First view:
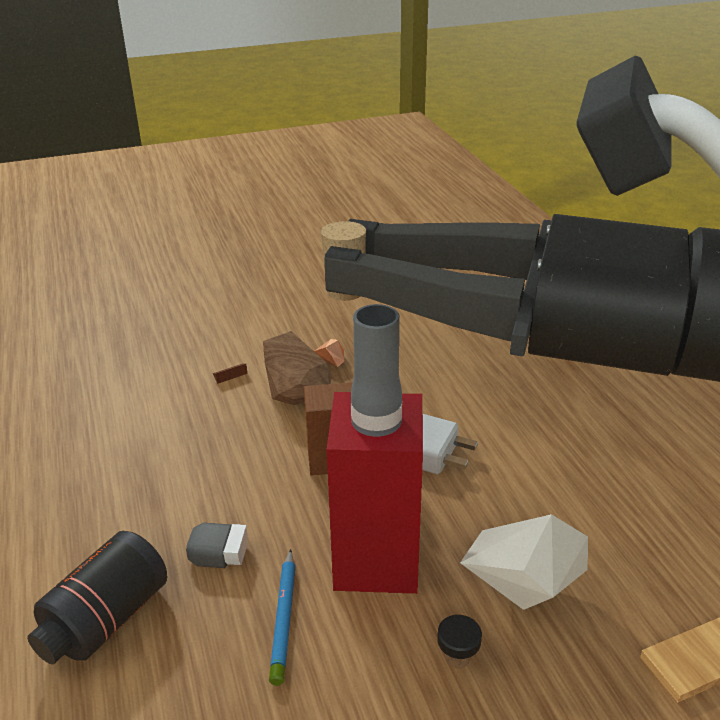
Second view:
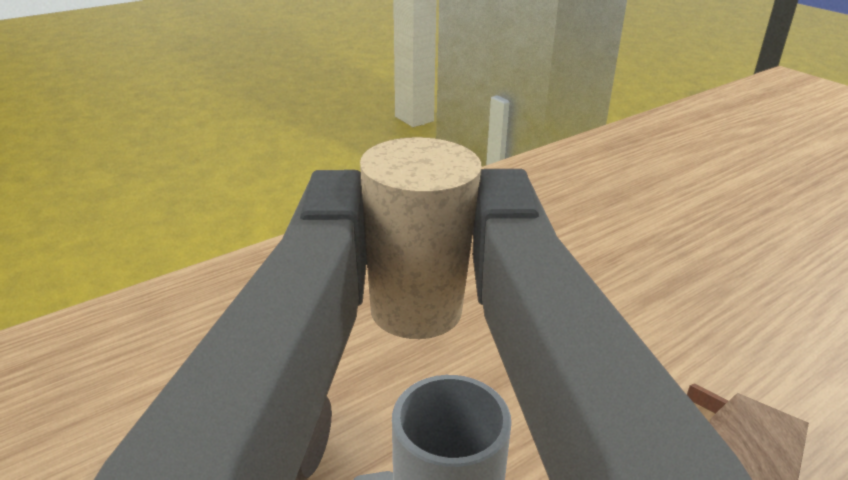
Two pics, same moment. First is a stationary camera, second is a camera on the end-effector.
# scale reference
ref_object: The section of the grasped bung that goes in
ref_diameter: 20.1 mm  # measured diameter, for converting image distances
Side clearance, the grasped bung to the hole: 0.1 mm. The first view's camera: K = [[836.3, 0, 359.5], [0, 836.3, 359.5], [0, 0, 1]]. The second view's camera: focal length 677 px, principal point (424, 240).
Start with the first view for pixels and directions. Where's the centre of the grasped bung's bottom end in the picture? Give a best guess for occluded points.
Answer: (345, 291)
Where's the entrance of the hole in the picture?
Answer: (376, 315)
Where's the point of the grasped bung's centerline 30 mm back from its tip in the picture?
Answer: (343, 236)
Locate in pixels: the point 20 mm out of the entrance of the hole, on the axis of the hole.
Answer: (376, 281)
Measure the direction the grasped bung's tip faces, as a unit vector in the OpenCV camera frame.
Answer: [0.02, 0.84, 0.55]
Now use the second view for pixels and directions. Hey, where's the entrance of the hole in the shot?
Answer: (451, 415)
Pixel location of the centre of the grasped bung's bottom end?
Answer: (416, 309)
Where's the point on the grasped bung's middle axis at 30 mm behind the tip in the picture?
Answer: (420, 176)
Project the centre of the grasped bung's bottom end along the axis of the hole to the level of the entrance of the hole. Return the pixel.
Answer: (416, 366)
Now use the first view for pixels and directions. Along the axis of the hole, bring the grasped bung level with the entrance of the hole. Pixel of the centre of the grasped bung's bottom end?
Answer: (346, 318)
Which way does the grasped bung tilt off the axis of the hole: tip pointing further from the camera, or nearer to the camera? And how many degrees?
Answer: Nearer, 1 degree
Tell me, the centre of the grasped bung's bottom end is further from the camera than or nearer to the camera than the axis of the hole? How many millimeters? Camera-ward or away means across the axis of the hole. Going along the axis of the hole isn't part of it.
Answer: Nearer, 3 mm
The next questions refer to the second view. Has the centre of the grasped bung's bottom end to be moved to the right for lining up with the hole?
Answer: Yes
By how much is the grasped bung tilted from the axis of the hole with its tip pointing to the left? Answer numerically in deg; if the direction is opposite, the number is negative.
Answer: 1
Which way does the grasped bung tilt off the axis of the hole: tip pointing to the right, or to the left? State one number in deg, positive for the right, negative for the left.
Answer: -1
